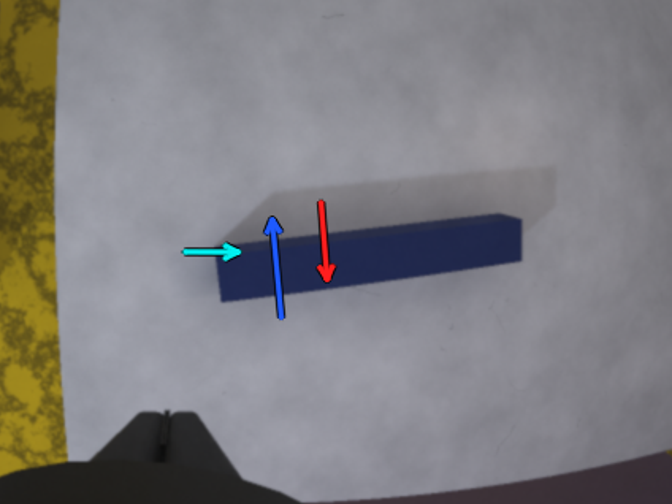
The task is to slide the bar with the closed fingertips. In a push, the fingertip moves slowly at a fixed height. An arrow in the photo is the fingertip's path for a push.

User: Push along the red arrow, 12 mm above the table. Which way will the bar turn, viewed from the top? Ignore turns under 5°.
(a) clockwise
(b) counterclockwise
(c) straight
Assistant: b
